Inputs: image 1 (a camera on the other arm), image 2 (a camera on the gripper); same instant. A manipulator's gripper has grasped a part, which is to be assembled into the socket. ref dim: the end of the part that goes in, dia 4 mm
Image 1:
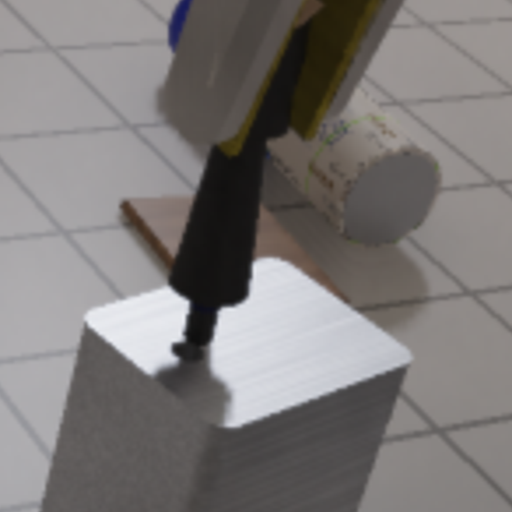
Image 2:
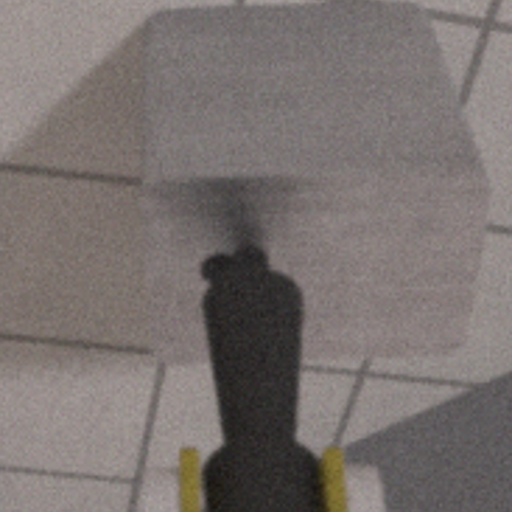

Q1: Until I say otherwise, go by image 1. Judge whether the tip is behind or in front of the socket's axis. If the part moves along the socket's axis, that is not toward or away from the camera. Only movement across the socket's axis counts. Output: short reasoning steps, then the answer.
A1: Image 1: tip at [197, 337], socket at [187, 351]
Image 2: tip at [250, 259], socket at [220, 269]
Let g be the gap along the axis, d the offset away from image 1's camera, and s the offset to the right in image 1
s ≈ 0.8 mm
In image 1 it looks 2.0 mm out along the axis: 0.85 g + 0.53 d = 2.0
In image 2 it looks -0.9 mm out along the axis: 0.66 g - 0.45 d + 0.6 s = -0.9
Solving: g = 0.2 mm, d = 3.4 mm
=> Behind
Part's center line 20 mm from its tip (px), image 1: [228, 198]
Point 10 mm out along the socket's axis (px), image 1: [205, 284]
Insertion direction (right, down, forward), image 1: [-0.16, 0.82, 0.55]
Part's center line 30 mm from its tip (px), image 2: [261, 470]
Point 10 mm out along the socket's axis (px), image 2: [224, 334]
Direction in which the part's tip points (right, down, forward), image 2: [0.03, -0.67, 0.74]
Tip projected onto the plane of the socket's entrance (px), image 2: [250, 257]
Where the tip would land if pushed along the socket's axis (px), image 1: [197, 339]
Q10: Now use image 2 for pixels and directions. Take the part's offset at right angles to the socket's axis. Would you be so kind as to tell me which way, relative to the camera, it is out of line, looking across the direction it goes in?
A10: Toward the camera
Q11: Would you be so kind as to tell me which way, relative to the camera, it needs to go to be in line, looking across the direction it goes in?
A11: Away from the camera
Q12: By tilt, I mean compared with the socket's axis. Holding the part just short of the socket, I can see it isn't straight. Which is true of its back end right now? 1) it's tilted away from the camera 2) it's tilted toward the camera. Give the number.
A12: 2
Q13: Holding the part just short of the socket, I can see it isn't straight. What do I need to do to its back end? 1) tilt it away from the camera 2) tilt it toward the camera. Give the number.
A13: 1
